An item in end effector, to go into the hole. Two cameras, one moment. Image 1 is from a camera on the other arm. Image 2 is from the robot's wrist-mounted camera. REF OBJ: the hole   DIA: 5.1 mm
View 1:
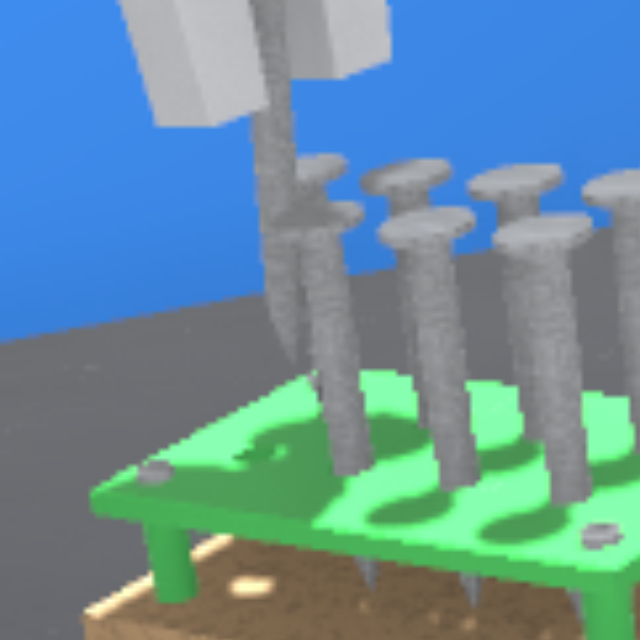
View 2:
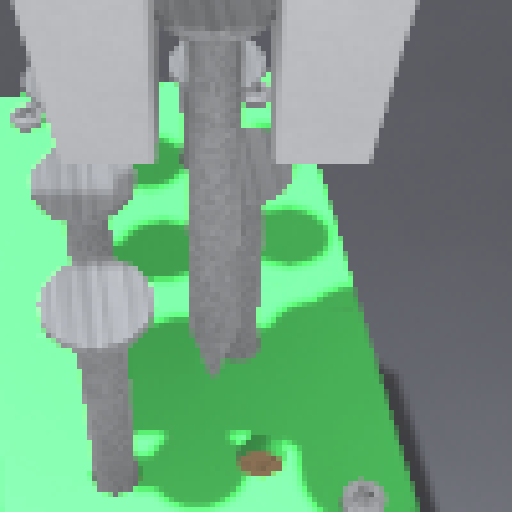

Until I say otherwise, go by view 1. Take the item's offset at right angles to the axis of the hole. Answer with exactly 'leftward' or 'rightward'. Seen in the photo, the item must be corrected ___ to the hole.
leftward

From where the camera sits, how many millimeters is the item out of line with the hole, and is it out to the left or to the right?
5.8 mm, to the right

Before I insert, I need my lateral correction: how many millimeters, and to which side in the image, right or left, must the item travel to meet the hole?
5.8 mm, left

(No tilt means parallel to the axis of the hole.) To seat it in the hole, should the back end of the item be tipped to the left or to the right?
left

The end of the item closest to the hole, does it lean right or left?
It leans left.

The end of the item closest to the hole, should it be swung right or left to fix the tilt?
It should be swung right.

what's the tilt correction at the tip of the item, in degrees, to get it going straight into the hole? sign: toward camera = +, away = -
+6°

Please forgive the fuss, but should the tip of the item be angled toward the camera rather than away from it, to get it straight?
Yes
